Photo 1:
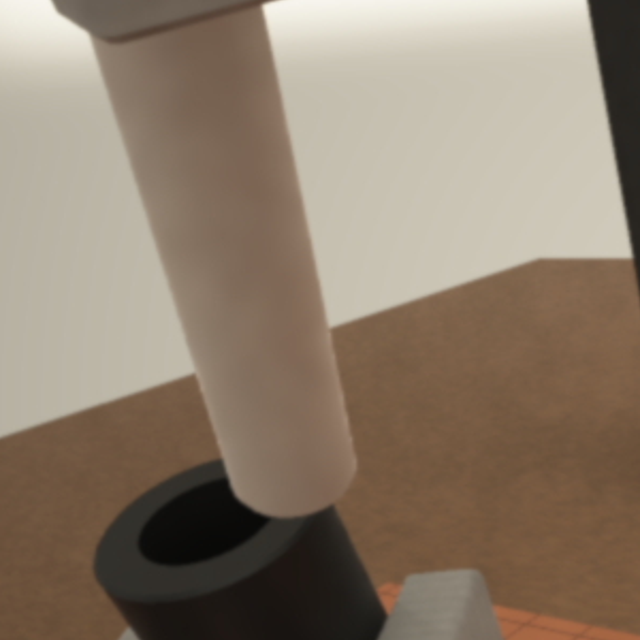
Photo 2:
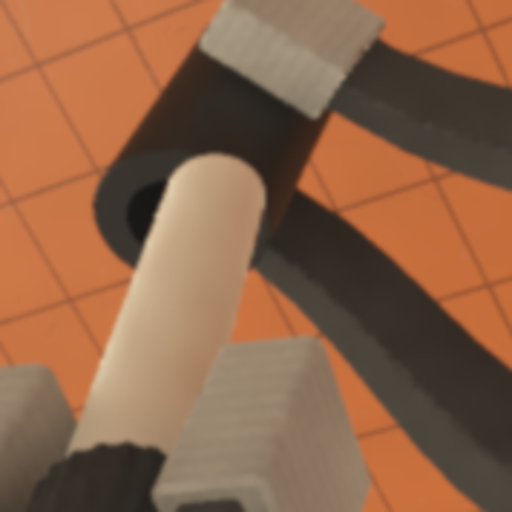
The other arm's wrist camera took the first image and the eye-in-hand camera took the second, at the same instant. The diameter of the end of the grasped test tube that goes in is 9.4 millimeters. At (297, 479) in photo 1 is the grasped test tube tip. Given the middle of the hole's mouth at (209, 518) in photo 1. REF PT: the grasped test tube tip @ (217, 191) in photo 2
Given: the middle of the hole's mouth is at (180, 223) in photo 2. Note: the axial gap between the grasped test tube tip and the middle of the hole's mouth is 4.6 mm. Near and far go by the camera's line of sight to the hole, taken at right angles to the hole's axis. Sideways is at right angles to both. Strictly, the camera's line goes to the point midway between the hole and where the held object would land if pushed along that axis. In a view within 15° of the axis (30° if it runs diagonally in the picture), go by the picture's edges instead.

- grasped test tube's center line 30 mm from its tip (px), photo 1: (216, 166)

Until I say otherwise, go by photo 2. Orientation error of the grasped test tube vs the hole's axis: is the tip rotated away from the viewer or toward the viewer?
away

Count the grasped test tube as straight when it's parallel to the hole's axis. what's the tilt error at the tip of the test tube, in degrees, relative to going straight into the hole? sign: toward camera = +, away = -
-12°
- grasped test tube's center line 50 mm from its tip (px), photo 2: (128, 481)

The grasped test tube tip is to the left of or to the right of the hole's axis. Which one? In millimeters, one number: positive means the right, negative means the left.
1.7

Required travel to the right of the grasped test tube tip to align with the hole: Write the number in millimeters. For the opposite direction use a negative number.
-1.7
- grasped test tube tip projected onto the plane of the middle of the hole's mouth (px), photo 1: (317, 519)

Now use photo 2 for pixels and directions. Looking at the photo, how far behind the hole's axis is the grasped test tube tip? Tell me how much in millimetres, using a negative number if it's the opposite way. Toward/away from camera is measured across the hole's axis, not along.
-9.8

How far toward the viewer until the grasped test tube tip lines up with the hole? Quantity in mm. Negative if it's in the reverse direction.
-9.8

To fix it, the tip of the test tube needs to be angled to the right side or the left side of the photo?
It needs to be angled to the right side.

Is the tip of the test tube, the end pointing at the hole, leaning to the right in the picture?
No
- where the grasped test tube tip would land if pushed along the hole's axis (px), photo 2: (231, 167)
